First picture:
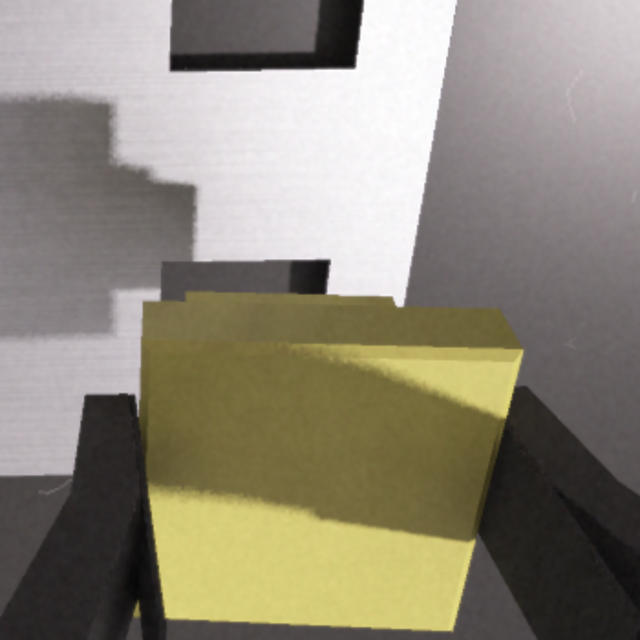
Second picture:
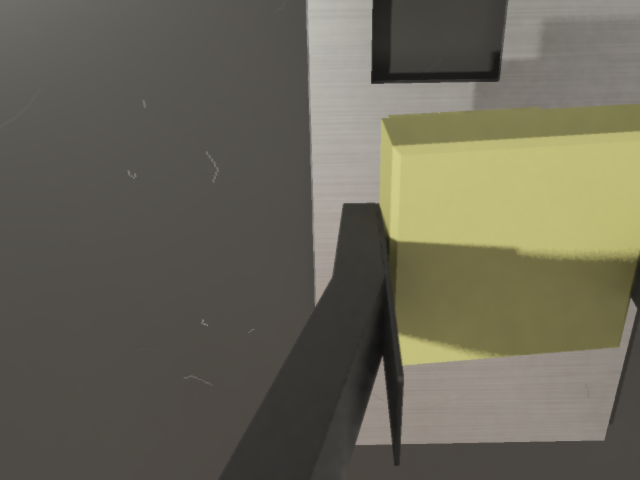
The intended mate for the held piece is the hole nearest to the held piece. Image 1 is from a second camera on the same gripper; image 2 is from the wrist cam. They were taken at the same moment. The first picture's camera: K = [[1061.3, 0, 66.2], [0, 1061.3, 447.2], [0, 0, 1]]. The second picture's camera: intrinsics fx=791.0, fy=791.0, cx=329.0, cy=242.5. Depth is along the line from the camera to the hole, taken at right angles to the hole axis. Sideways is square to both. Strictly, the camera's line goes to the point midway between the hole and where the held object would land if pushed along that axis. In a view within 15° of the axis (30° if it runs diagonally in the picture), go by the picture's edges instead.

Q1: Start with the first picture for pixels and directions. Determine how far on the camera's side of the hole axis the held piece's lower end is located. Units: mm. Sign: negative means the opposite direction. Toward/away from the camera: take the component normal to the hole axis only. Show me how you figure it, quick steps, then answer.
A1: The first picture: leading end at (281, 351), hole at (242, 310)
The second picture: leading end at (460, 155), hole at (437, 42)
Let g be the gap along the axis, d the offset away from the first picture's camera, and s the offset to the right in the first picture
s ≈ 3.5 mm
In the first picture it looks 7.4 mm out along the axis: 0.46 g + 0.89 d - 0.02 s = 7.4
In the second picture it looks 21.0 mm out along the axis: 0.35 g - 0.94 d - 0.02 s = 21.0
Solving: g = 34.6 mm, d = -9.5 mm
=> 9.5
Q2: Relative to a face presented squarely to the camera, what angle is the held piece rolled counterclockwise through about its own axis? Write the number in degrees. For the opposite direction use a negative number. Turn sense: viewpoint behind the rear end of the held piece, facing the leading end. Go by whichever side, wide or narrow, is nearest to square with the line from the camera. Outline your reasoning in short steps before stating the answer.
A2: Across its leading end, its midline runs from (182, 349) to (382, 354)
Square to the camera, that would run from (184, 370) to (383, 331)
So it's rolled about 15° clockwise
=> -15
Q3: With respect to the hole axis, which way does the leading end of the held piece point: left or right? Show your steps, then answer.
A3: Leading end at (281, 351)
30 mm back along its center line: (304, 471)
If it were straight, that would be at (328, 469)
The difference has a component of 23.4 px left
At about 8.59 px/mm, that's 23.4 / 8.59 = 2.7 mm
Its rear end leans asin(2.7 / 30) = 5° that way, so its leading end points right
=> right
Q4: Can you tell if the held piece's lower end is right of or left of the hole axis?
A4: right
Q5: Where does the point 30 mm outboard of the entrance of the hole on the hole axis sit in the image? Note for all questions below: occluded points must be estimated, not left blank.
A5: (272, 396)
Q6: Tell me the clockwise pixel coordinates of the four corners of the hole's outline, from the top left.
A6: (161, 261), (331, 258), (318, 356), (157, 359)
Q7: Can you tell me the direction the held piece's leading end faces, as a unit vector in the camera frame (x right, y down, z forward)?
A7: [0.08, -0.55, 0.83]
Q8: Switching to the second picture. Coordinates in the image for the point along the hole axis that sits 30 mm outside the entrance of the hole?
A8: (458, 94)
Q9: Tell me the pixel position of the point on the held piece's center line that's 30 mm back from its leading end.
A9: (507, 239)
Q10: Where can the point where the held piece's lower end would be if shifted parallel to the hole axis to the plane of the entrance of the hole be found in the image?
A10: (436, 86)
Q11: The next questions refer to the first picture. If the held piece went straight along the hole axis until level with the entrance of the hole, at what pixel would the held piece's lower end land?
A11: (244, 256)
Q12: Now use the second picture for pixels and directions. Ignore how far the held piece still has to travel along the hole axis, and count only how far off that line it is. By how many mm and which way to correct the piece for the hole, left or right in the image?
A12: 3.5 mm right
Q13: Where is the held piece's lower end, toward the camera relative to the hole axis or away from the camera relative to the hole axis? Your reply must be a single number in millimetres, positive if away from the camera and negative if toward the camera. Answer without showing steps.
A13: 9.6
